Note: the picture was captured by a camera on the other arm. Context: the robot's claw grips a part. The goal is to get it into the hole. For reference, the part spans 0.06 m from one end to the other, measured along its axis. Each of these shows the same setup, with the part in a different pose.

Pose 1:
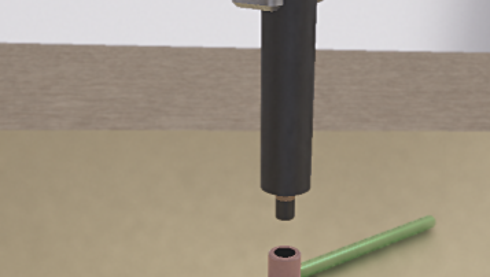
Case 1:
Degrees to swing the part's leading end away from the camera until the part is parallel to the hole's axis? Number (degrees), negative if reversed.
0.1

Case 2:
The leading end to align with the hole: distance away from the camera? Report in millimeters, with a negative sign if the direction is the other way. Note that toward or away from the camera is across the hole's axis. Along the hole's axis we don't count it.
-0.1

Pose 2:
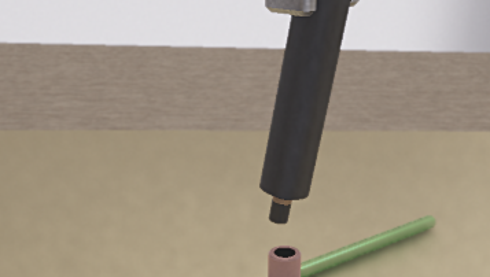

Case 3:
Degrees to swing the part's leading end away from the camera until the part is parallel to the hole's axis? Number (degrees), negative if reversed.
2.3

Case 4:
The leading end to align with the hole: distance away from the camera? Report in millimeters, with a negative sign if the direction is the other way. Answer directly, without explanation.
0.4

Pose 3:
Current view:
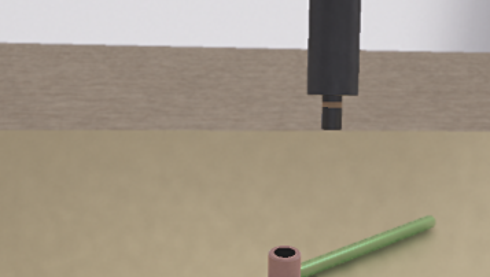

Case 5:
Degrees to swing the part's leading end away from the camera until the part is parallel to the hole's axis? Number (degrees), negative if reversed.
16.2

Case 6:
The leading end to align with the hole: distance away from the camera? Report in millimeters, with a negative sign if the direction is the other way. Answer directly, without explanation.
-3.6

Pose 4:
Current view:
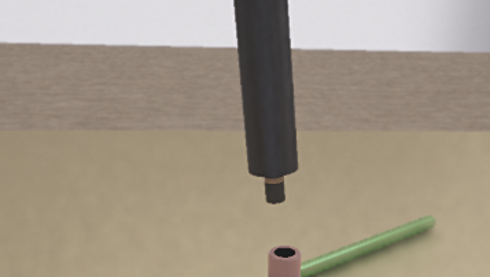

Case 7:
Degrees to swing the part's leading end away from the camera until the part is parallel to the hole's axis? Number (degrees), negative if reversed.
3.1

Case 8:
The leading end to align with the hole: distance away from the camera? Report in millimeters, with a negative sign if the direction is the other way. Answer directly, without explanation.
-1.8

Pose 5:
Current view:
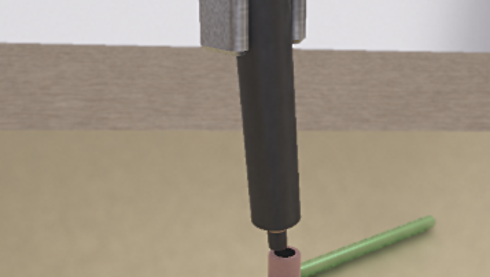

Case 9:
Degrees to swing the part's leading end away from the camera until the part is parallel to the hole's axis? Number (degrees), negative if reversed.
-5.5

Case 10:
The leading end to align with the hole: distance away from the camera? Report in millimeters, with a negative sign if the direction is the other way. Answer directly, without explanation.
0.6

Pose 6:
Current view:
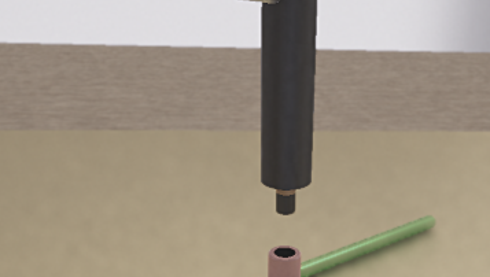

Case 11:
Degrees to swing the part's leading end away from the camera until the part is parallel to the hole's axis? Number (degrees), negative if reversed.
0.0

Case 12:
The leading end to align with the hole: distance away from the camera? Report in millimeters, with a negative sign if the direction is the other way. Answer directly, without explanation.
0.0

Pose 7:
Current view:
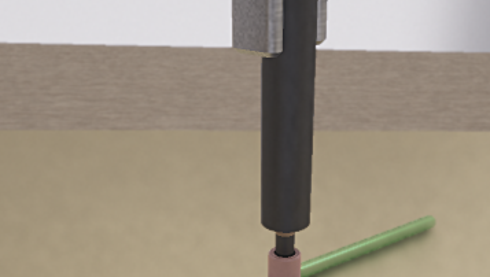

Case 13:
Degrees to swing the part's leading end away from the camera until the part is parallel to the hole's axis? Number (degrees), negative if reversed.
0.0

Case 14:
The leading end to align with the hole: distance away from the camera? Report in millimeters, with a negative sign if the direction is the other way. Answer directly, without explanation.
-0.1
